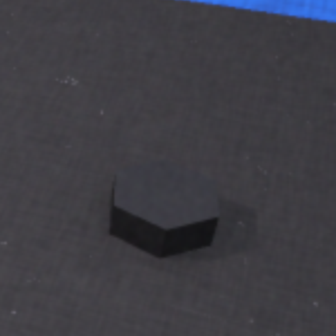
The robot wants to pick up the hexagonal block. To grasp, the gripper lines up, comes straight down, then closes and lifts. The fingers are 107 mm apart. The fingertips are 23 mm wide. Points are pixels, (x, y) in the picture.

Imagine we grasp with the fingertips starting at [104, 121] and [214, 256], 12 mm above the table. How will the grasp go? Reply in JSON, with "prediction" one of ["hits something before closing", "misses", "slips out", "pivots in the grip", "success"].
{"prediction": "success"}
